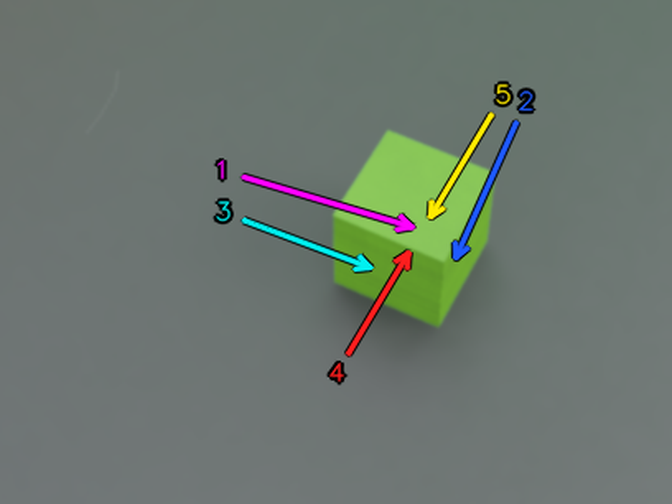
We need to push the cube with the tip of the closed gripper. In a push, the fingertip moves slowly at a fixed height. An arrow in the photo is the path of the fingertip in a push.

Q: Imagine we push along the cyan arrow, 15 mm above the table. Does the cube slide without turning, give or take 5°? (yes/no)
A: no
